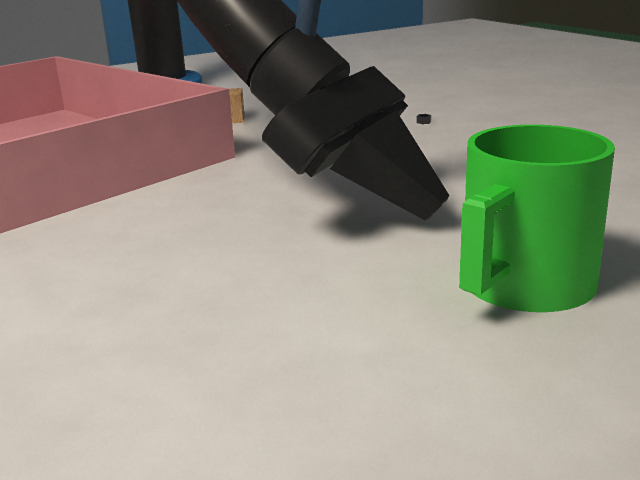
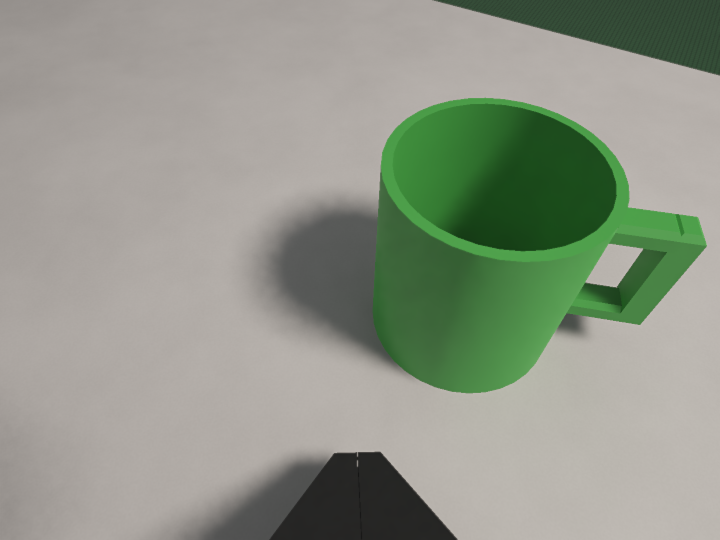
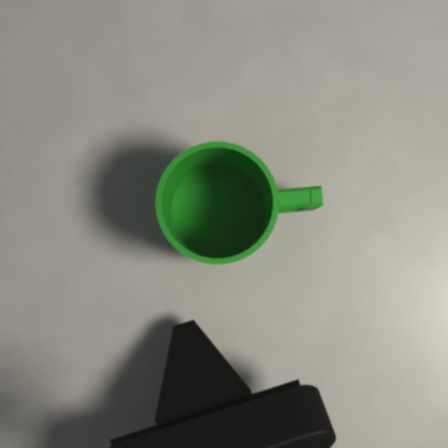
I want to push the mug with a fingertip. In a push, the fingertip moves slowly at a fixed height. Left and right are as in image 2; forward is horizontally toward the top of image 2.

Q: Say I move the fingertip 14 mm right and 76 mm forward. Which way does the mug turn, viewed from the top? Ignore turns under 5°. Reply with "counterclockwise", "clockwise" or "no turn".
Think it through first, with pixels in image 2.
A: The push goes from (357, 475) to (392, 279).
In image 2, it goes mostly up.
The center of mass is at (490, 265). Projected to the push's height, it's at (480, 293).
The push's line passes left of the center of mass.
Pushing up, left of the center of mass, turns it clockwise.
Answer: clockwise
